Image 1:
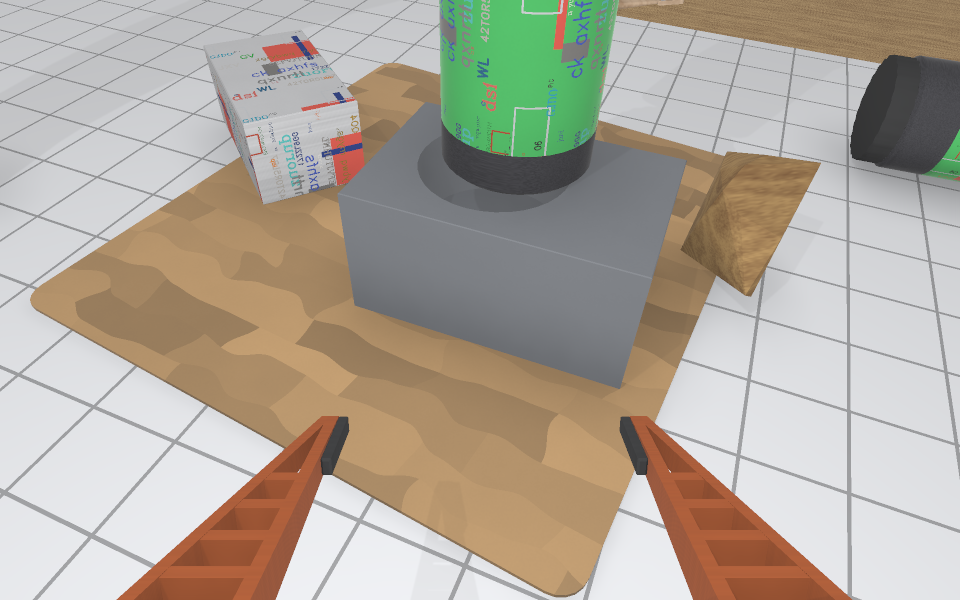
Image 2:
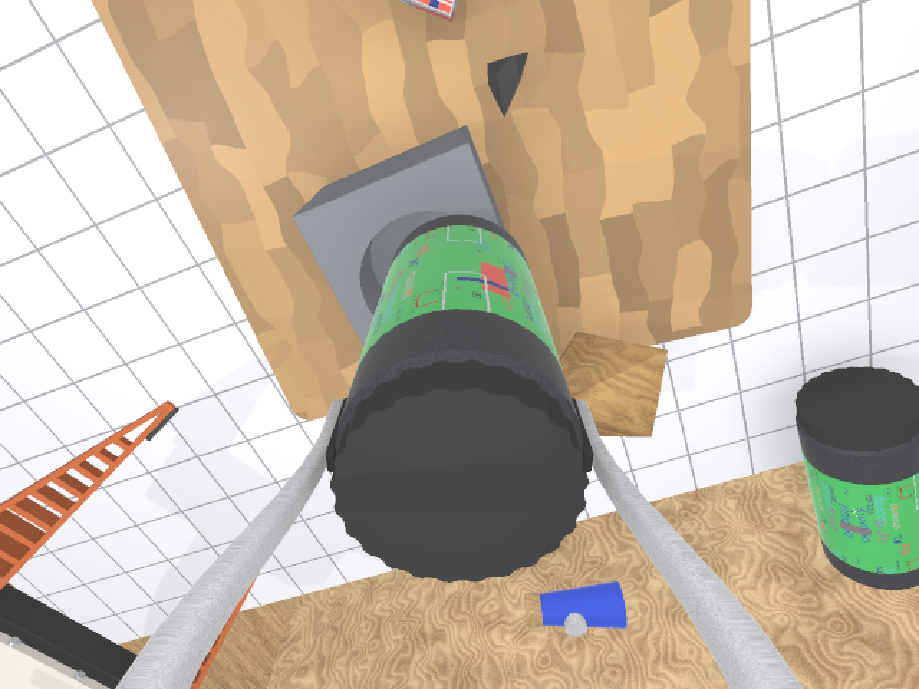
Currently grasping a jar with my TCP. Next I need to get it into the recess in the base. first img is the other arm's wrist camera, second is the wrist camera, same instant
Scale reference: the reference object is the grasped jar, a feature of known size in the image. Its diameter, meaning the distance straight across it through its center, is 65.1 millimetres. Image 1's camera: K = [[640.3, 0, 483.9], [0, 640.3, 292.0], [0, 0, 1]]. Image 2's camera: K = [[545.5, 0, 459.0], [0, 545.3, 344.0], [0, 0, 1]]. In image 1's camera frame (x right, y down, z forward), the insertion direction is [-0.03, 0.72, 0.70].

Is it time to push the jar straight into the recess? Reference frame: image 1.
Not yet. Move the jar 8.6 mm left and 9.8 mm to the near side. Then guide it straight in.
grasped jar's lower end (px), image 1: (516, 153)
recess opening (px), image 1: (495, 165)
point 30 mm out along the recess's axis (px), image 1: (498, 100)
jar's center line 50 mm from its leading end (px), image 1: (524, 40)
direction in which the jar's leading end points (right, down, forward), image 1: [-0.03, 0.72, 0.70]
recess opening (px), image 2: (431, 282)
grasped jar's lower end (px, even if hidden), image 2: (459, 282)
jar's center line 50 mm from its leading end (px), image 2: (459, 331)
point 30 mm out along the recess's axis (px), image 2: (428, 308)
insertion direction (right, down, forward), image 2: [0.00, -0.47, 0.88]
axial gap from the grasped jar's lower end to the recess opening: 0.1 mm
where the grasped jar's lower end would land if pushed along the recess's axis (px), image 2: (459, 282)
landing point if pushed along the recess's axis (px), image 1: (516, 153)
